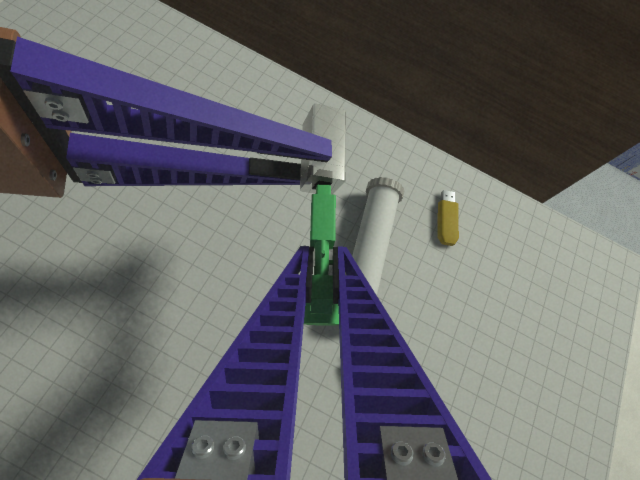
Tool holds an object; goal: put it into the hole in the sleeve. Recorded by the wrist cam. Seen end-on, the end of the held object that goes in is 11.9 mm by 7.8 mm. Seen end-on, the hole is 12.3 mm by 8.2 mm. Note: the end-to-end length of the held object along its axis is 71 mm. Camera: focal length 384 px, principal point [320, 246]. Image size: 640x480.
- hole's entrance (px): [321, 186]
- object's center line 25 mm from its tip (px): [322, 234]
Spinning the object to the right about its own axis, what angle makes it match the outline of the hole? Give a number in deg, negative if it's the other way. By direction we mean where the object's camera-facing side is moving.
16
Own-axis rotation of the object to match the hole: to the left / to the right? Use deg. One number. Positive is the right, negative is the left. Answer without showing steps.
16
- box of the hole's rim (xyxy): [311, 180, 332, 191]
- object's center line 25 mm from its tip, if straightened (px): [322, 234]
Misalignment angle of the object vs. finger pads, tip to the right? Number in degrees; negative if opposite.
0
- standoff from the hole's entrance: 2 mm
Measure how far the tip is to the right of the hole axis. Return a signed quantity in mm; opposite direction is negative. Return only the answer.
1
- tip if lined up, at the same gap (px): [321, 190]
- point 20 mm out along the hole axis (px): [320, 221]
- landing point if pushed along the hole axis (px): [323, 184]
